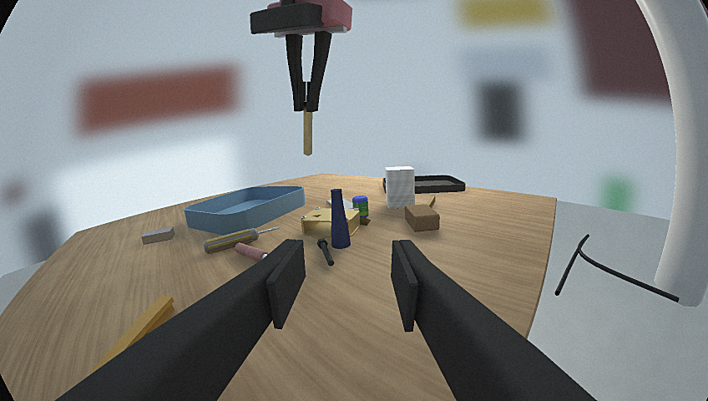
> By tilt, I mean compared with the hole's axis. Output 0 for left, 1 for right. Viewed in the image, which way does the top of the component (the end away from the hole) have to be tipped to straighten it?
0
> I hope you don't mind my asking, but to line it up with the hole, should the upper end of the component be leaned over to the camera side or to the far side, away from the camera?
Far side
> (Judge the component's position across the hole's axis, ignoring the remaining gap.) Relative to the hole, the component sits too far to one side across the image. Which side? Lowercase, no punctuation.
left
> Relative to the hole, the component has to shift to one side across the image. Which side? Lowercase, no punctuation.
right
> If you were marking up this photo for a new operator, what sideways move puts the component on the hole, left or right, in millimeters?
Right, 3.4 mm
